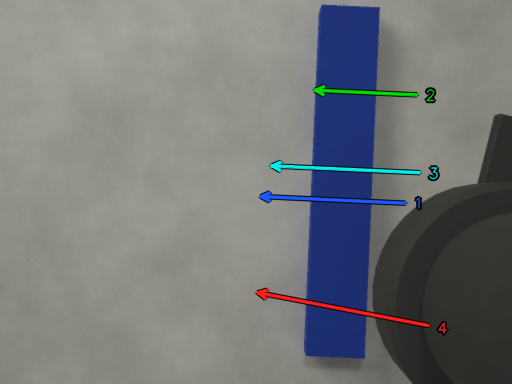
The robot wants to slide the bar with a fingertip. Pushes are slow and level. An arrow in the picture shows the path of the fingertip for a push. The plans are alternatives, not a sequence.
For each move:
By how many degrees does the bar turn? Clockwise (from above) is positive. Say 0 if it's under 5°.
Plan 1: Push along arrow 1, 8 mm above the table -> 35
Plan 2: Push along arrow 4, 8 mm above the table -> 31
